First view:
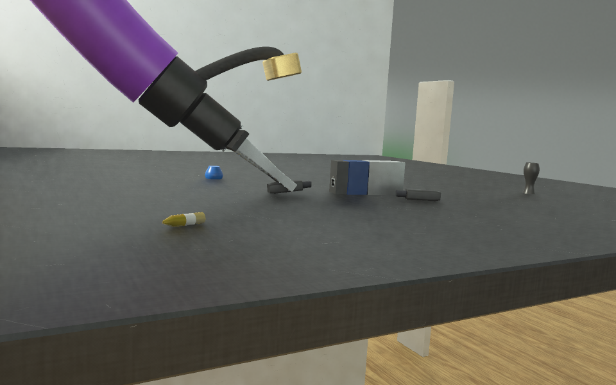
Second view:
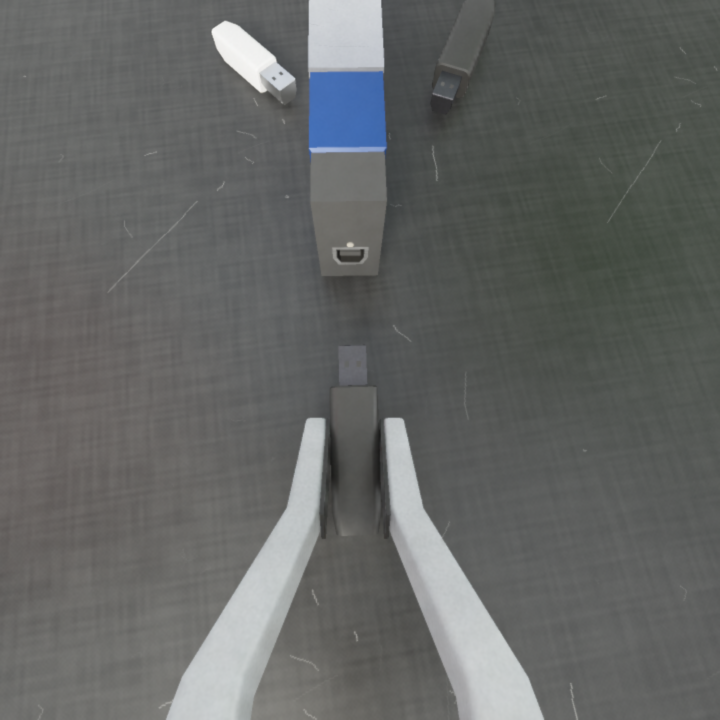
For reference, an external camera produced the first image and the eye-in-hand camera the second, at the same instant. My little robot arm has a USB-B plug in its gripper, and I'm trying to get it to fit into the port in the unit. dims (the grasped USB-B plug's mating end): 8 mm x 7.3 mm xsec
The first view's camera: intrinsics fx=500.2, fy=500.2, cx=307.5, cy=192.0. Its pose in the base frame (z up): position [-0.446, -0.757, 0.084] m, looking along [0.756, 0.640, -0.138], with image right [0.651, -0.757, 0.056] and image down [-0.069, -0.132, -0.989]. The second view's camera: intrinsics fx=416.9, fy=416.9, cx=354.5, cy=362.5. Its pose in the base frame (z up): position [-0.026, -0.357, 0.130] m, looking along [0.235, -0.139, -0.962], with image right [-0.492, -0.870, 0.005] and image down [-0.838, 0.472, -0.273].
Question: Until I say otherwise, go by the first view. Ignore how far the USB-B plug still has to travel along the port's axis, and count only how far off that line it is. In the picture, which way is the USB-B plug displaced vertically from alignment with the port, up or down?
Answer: Down

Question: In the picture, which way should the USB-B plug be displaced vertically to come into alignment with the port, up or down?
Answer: Up

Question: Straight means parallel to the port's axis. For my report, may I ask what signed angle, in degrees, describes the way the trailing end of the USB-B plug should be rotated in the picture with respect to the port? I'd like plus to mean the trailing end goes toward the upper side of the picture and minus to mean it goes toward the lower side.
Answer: +6°

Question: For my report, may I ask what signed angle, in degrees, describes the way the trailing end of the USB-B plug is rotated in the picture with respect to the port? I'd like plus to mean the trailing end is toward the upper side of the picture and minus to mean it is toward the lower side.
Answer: -6°
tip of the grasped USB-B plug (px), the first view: (310, 184)
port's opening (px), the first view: (333, 182)
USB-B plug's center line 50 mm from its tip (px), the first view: (270, 188)
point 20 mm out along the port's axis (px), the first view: (317, 182)
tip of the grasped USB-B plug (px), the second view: (352, 347)
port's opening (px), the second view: (350, 256)
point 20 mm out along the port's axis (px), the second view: (351, 315)
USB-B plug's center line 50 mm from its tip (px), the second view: (357, 522)
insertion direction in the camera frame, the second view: [-0.02, -0.96, 0.27]
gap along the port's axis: 29.4 mm
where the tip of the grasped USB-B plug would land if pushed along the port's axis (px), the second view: (350, 259)
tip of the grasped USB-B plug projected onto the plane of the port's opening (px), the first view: (332, 184)
